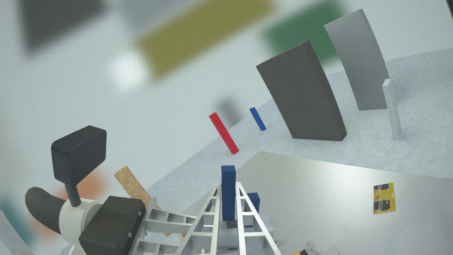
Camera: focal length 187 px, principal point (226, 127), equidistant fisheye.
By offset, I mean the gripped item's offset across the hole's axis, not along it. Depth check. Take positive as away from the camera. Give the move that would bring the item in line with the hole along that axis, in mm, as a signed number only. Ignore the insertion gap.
-4.1

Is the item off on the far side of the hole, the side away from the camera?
Yes

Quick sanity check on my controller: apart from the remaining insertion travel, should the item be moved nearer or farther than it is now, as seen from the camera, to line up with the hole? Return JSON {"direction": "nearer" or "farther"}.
{"direction": "nearer"}

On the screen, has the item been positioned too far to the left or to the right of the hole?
It has been positioned too far to the left.

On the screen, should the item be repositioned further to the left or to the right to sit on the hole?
It should be repositioned further to the right.

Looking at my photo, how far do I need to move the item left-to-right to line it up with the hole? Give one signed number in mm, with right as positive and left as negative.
+4.8 mm
